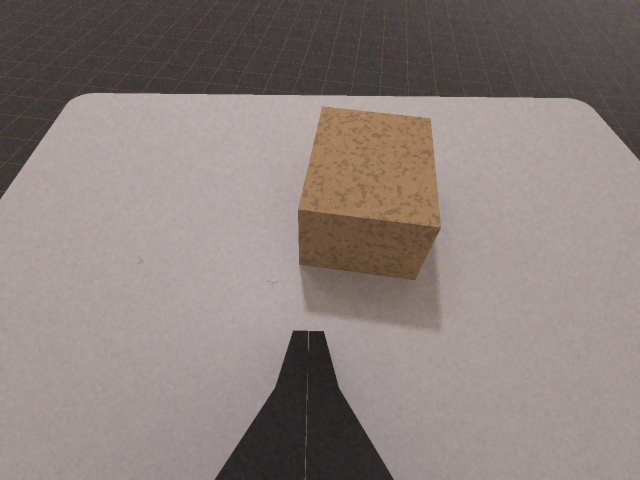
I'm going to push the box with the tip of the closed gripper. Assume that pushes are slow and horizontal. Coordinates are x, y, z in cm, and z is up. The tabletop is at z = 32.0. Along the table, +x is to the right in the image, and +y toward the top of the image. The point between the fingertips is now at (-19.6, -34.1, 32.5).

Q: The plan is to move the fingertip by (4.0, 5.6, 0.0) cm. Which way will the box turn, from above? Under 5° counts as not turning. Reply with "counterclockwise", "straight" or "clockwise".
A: counterclockwise
